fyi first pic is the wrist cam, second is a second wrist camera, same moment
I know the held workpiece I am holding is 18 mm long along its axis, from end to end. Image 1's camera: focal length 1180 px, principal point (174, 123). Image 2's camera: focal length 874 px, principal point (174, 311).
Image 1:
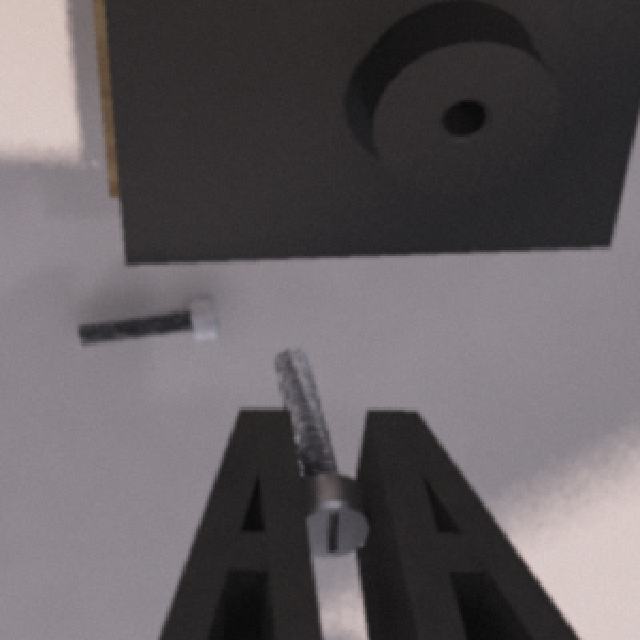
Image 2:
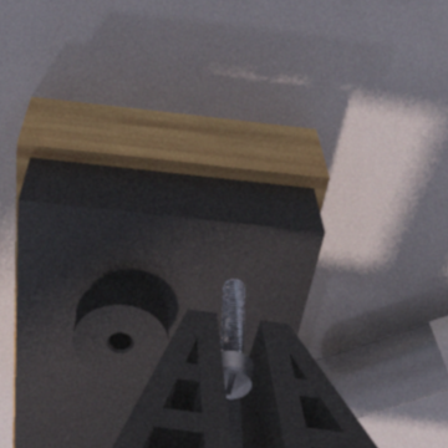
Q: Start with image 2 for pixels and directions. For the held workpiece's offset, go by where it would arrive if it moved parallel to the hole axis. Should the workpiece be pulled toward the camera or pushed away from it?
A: pushed

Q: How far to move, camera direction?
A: 16.5 mm away from the camera.

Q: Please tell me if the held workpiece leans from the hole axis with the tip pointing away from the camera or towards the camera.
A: Towards

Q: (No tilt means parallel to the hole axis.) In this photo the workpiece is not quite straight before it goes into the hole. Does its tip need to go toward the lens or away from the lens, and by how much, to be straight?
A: Away from the lens, 4°

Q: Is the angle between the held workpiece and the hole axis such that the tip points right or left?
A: Right

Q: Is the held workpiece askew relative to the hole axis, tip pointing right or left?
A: Right
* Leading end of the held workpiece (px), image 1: (291, 361)
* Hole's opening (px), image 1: (465, 121)
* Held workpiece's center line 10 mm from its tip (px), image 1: (312, 446)
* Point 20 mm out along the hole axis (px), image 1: (529, 288)
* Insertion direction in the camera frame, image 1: [-0.01, -0.56, 0.83]
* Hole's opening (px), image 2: (120, 343)
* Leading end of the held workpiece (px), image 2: (234, 286)
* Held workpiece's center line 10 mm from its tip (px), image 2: (232, 336)
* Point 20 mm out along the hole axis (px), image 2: (113, 435)
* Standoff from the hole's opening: 7.8 mm
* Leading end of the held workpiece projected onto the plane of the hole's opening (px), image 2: (231, 255)
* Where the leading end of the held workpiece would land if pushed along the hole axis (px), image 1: (283, 298)

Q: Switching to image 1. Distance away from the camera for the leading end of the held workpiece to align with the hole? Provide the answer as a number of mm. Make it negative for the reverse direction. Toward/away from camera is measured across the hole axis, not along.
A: -14.6

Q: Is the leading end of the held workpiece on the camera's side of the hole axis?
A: No
